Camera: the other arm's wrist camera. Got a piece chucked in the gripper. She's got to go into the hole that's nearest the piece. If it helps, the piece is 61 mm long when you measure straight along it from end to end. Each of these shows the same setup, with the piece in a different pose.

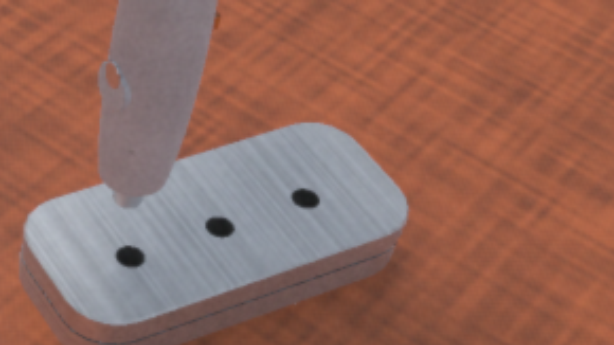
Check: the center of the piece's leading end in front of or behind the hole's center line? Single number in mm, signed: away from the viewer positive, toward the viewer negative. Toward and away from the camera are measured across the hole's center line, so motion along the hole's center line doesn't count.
-1

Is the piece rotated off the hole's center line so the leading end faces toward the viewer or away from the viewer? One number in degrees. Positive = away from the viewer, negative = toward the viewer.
0

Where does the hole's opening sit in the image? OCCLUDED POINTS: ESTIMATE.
[130, 256]

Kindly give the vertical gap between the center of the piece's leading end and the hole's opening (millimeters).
13

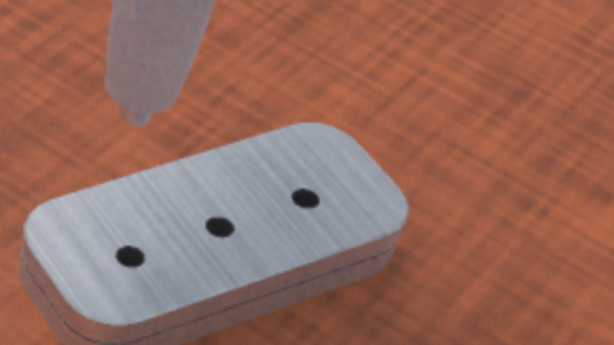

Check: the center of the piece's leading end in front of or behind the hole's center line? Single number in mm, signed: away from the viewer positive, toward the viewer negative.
0

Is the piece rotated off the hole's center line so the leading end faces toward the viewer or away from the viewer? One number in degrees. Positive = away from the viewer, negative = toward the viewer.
3

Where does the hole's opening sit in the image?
[130, 256]

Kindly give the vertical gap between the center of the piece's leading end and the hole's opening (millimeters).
28

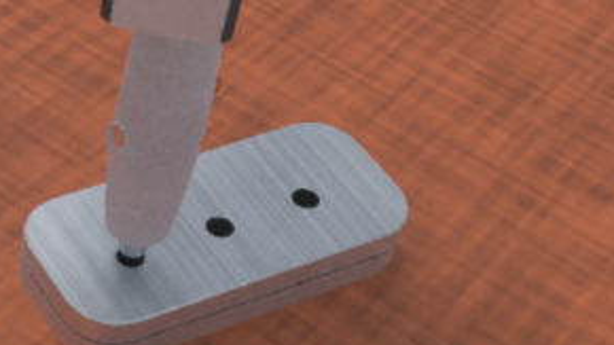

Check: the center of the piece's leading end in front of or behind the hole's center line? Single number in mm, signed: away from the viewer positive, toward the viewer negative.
0

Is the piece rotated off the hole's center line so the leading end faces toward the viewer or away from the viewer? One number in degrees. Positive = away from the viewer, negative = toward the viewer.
0

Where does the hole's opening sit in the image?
[130, 256]

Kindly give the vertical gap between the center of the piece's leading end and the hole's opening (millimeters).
2

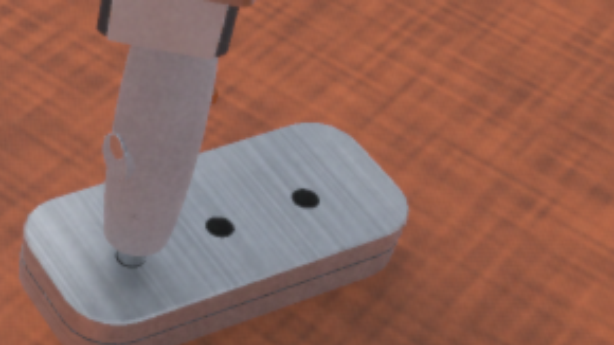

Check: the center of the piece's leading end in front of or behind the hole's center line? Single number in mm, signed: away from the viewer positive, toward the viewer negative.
0

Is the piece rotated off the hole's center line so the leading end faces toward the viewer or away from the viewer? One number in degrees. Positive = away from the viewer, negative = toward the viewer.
0

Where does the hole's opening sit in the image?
[130, 256]

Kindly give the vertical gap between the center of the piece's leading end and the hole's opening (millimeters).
0

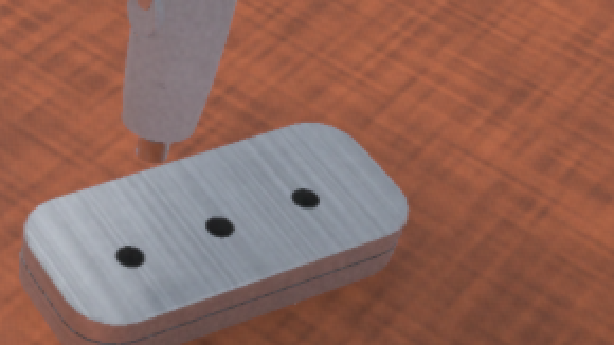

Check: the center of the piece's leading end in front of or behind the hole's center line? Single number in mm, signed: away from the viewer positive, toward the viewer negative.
-4

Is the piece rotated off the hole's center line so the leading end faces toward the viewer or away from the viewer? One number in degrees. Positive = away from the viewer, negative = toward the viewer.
-10

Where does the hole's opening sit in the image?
[130, 256]

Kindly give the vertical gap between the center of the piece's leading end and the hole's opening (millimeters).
25
